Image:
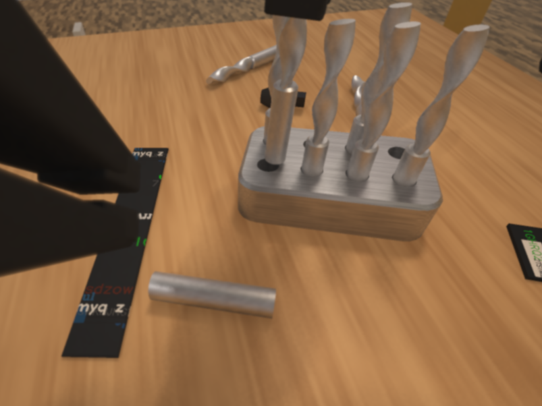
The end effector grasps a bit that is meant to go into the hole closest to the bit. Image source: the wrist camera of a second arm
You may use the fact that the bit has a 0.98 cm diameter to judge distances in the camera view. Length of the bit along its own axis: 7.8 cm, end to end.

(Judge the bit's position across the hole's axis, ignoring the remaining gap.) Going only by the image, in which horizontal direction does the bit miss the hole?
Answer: Rightward

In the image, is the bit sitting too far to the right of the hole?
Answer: Yes

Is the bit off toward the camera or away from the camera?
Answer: away from the camera

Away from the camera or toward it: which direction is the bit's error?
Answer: Away from the camera.

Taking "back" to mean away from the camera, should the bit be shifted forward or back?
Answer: forward

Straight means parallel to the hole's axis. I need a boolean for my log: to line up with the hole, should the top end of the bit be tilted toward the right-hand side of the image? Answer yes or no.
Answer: no

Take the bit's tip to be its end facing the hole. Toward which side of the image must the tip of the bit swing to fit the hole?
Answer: Right

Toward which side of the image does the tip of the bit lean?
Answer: Left
